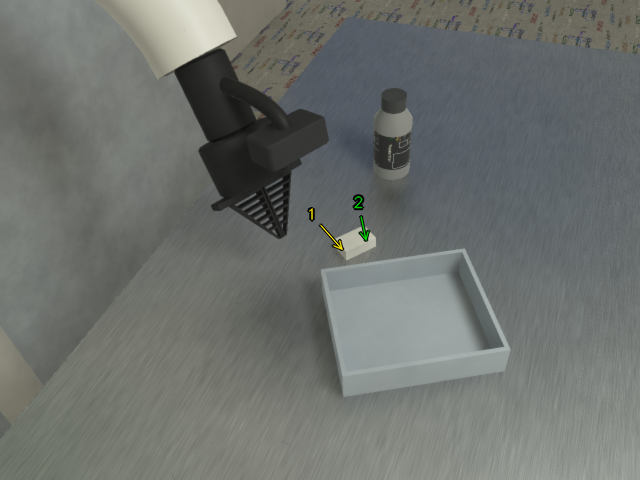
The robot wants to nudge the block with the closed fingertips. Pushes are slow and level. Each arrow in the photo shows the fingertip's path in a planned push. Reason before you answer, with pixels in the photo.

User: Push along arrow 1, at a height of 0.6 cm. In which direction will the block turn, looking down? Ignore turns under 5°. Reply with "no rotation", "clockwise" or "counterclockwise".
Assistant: Center of mass: (355, 242)
Path: (320, 225) to (341, 249)
Looking along the push, its line passes 1.7 cm right of the center of mass.
Pushing on the right turns it counterclockwise.
Answer: counterclockwise
